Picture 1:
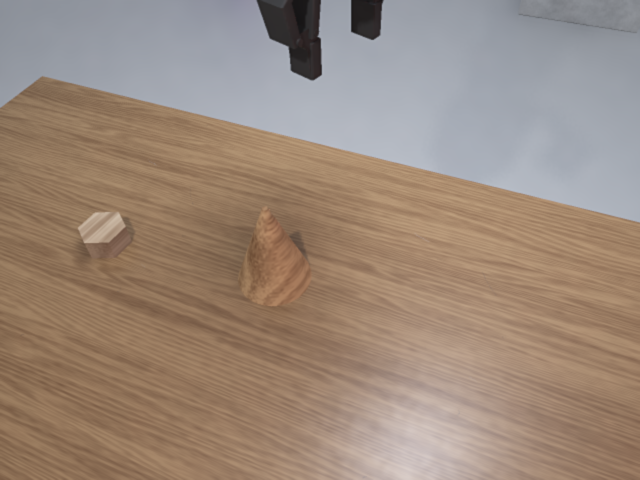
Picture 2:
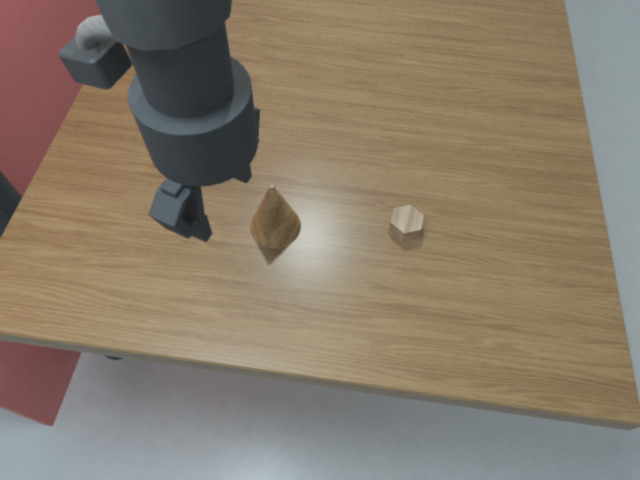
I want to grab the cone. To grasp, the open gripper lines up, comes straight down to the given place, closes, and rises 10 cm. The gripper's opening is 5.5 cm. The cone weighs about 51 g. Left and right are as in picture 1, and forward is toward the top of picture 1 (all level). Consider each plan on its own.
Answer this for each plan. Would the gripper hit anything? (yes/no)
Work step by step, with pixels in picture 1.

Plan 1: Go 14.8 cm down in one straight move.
Path of the gripper's tip: (337, 52) to (338, 202)
Height above the table: 16.4 cm to 1.6 cm
Nothing is in the way.
Answer: no

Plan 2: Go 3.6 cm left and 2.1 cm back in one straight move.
Path of the gripper's tip: (337, 52) to (284, 70)
Height above the table: 16.4 cm to 16.4 cm
Nothing is in the way.
Answer: no
